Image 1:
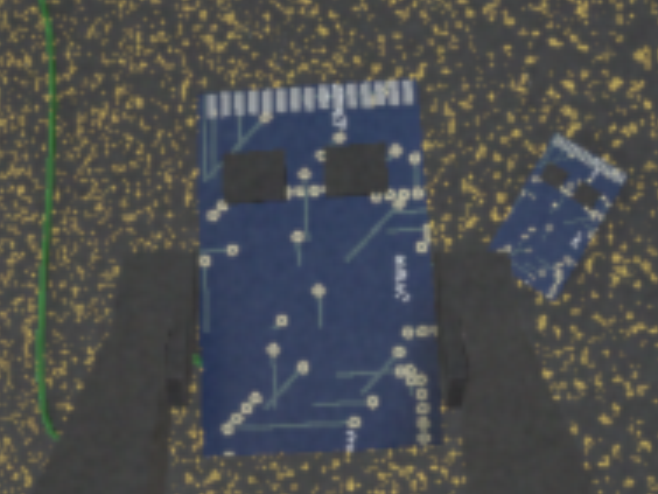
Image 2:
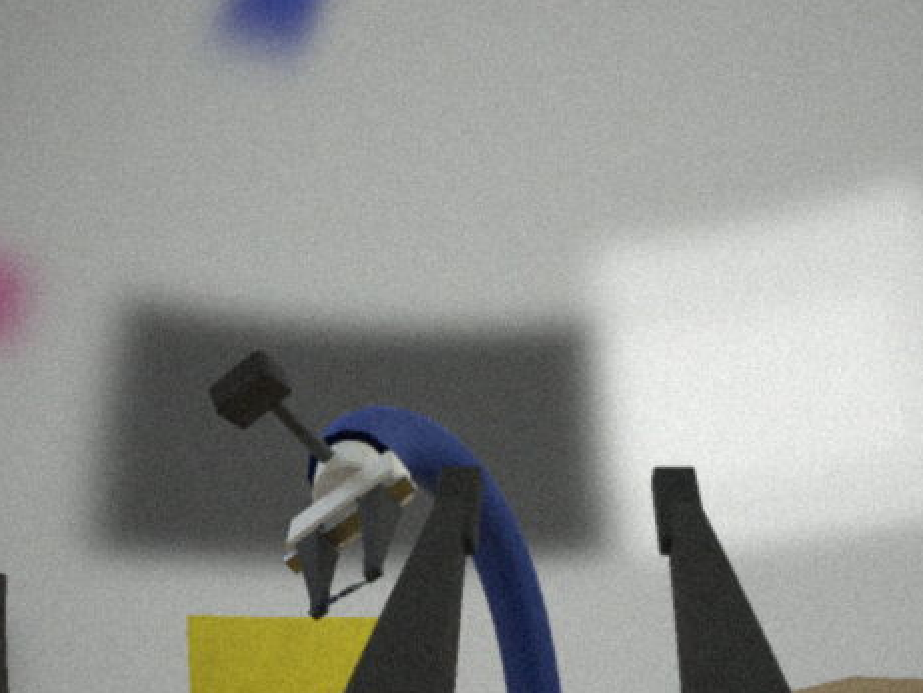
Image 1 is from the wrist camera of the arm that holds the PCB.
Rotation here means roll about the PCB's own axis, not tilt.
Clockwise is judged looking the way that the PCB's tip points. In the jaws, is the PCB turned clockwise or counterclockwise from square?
counterclockwise
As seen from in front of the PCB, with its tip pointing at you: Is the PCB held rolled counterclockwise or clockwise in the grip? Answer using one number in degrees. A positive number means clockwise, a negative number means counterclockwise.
+4.4
